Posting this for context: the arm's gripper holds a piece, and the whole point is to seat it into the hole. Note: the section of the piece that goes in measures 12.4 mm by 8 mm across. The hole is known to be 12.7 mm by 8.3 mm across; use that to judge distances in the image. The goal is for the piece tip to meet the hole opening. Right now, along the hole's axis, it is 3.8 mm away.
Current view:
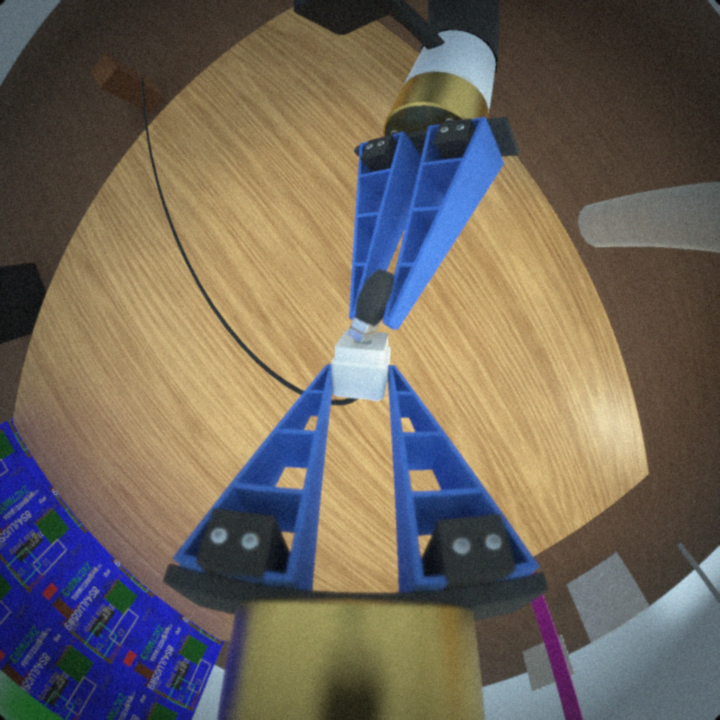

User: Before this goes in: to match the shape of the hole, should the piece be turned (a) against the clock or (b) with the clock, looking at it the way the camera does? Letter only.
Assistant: a
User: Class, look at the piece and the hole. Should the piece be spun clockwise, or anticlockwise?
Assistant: anticlockwise
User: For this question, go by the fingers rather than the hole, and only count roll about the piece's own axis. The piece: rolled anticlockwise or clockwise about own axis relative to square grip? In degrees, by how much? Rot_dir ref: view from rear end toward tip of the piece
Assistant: Anticlockwise, 10.9°
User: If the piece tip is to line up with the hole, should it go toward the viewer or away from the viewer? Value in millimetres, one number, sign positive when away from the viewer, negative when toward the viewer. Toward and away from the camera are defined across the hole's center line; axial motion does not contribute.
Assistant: +7.5
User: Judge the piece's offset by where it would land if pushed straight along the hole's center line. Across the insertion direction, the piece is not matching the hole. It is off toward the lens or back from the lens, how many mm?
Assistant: Toward the lens, 7.5 mm.
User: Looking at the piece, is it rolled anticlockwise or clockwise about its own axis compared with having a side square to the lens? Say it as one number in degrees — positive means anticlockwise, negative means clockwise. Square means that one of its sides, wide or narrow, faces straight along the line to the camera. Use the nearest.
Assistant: -25.0
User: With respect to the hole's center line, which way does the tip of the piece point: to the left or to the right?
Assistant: Left
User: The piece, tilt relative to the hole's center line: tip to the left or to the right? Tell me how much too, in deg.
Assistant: Left, 17.8°
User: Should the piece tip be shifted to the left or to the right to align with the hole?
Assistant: Right
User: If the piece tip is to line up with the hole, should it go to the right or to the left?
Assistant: Right
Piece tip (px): x=360, y=336
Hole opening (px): x=363, y=339
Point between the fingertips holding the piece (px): x=372, y=323
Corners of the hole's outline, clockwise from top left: x=357, y=334, x=373, y=335, x=370, y=344, x=352, y=343
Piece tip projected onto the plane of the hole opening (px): x=360, y=344
